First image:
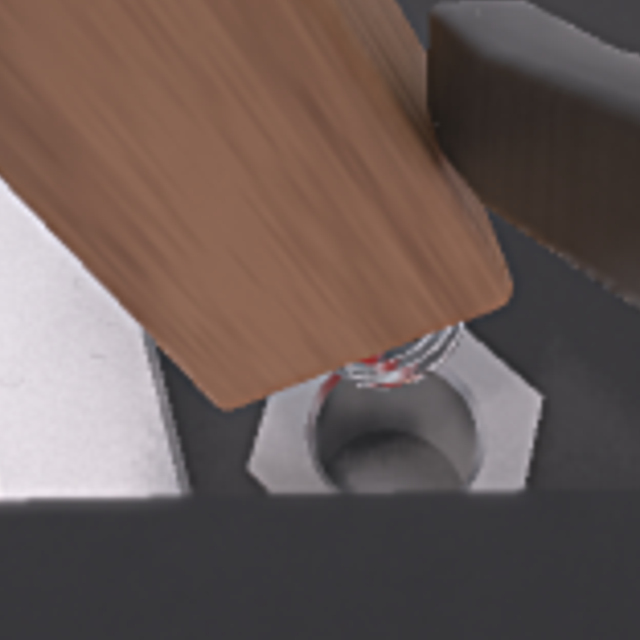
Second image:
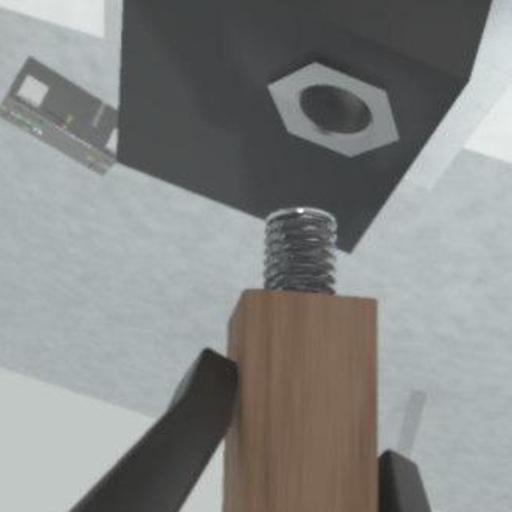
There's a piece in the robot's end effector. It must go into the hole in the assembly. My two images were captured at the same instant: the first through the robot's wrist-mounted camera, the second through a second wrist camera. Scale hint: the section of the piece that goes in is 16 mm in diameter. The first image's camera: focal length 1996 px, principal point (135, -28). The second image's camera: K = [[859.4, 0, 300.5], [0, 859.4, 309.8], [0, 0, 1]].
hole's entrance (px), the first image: (396, 433)
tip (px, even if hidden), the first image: (389, 313)
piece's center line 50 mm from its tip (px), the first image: (204, 63)
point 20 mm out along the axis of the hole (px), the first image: (401, 357)
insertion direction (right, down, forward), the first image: [0.08, 0.57, 0.82]
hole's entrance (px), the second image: (333, 112)
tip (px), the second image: (300, 220)
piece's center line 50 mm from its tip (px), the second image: (297, 449)
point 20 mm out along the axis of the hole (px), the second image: (308, 183)
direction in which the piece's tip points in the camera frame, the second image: [0.01, -0.96, 0.29]
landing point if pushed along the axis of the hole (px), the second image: (337, 116)
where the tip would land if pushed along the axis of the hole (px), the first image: (383, 428)
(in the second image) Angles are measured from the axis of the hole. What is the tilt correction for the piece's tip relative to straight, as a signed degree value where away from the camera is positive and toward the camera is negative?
+4°
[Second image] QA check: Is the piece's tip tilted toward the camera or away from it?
The tip is tilted 4° toward the camera.
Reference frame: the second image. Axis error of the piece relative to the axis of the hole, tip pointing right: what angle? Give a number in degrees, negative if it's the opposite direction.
-17
